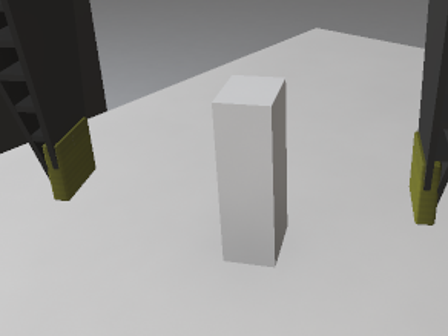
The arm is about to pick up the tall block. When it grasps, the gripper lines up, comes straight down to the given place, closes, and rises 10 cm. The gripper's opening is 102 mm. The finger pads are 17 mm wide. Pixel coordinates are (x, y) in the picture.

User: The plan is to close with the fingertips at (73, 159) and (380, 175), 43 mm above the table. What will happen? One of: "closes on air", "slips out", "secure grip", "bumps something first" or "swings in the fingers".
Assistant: secure grip
